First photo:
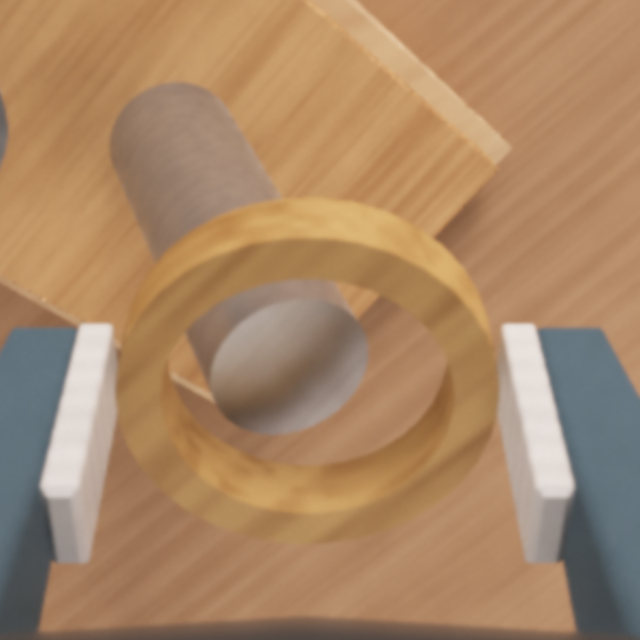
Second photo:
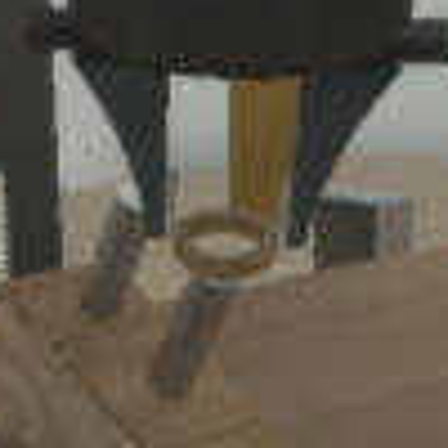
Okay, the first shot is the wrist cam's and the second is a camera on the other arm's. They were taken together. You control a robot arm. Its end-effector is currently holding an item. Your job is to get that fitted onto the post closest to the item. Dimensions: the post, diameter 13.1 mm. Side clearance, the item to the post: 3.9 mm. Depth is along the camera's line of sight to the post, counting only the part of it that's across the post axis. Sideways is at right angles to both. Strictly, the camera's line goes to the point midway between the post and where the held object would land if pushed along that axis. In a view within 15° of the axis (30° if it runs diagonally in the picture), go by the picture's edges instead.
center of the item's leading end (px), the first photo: (307, 358)

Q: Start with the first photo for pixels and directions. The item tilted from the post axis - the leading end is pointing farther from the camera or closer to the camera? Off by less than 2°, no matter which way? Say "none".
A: farther
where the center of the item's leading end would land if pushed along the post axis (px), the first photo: (290, 326)
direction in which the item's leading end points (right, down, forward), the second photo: [0.03, 0.85, 0.53]
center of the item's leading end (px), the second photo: (224, 252)
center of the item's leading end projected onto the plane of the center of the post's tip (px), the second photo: (218, 265)
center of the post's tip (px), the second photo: (217, 273)
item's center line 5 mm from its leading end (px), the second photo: (225, 236)
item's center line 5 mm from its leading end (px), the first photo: (307, 398)

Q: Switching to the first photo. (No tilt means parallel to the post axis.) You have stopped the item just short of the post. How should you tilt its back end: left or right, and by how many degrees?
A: Right, 16°

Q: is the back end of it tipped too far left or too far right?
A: left

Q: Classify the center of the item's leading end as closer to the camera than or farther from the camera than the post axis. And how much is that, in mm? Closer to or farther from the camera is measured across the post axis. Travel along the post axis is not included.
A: 3.8 mm closer
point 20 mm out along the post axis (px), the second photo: (244, 211)
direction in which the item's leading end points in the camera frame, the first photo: [0.00, -0.61, 0.79]
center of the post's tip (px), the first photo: (290, 369)
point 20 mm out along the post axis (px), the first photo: (378, 538)
